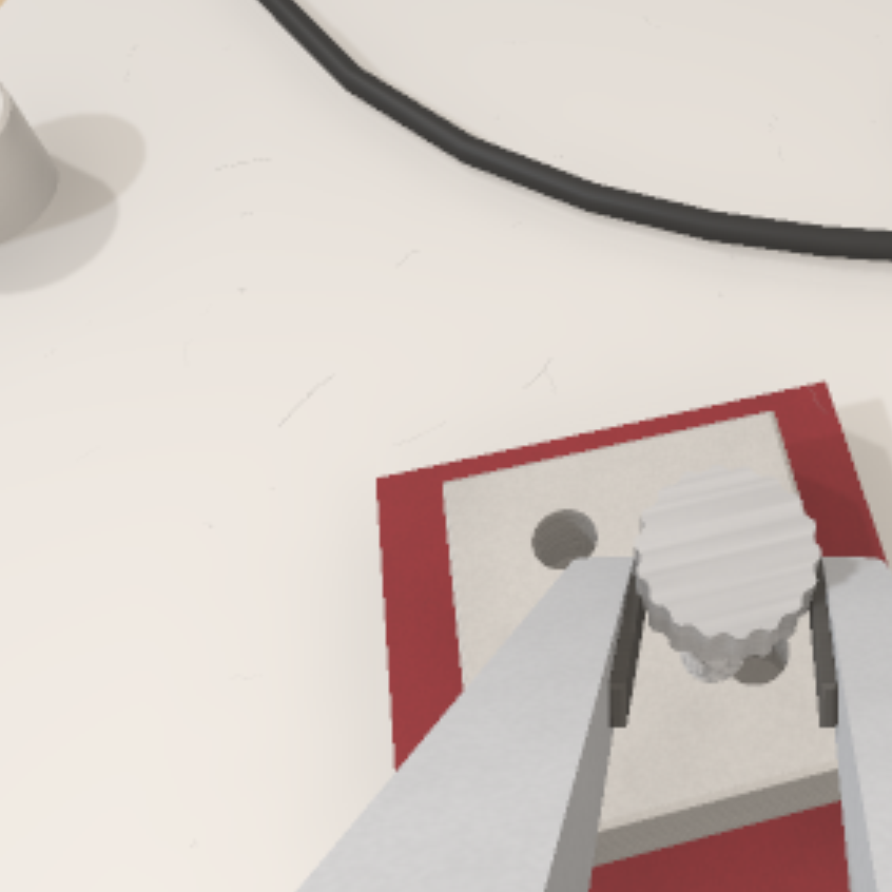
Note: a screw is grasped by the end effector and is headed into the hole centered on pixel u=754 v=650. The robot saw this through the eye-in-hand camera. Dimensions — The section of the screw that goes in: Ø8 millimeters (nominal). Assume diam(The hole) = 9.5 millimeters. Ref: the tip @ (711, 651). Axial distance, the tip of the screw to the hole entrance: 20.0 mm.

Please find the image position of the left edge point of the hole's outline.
(720, 652)

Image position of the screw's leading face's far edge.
(710, 621)

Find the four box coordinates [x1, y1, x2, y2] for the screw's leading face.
[680, 621, 743, 683]

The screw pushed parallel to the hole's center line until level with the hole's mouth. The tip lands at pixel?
(716, 707)

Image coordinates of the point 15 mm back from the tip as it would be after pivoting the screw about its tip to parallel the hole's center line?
(707, 601)

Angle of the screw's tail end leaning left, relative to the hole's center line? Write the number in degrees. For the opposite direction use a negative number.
-5

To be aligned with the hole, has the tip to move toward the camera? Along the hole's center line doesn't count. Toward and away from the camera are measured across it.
no

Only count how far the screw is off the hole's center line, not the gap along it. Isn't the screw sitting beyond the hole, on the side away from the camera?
No
